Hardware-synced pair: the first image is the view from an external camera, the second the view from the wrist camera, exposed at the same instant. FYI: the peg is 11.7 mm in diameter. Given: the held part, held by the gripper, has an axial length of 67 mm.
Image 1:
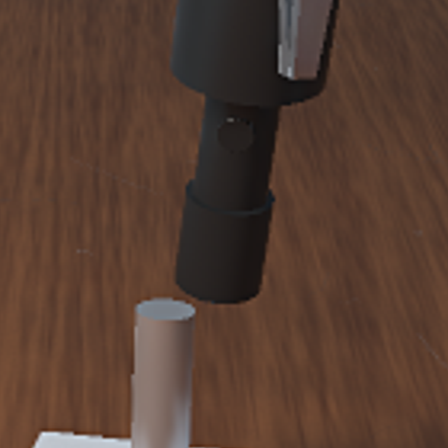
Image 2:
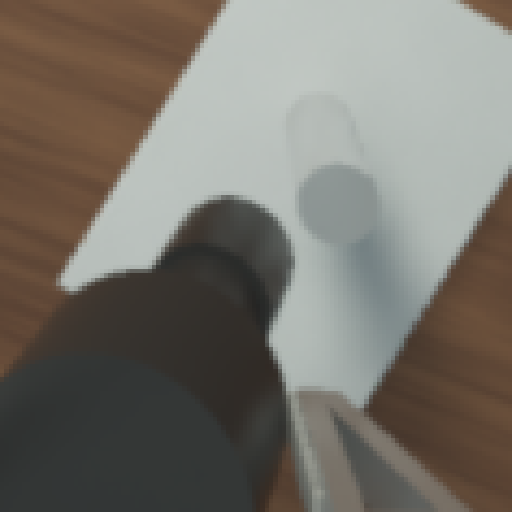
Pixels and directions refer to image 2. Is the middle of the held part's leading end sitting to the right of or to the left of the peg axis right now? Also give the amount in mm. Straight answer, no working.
left, 15 mm

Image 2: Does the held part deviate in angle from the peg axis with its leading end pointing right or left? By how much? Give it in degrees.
right, 10.6 degrees

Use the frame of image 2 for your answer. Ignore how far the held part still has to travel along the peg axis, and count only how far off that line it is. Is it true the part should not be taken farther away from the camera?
Yes

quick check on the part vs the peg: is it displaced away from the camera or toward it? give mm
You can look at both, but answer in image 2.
away from the camera, 2 mm
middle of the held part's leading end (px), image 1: (217, 282)
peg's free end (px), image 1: (165, 309)
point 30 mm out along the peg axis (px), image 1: (170, 166)
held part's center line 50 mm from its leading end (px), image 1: (250, 48)
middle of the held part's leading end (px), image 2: (233, 256)
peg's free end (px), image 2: (338, 204)
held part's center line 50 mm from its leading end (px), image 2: (145, 422)
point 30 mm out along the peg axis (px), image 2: (356, 280)
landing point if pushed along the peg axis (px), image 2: (232, 230)
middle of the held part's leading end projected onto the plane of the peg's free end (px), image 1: (214, 334)
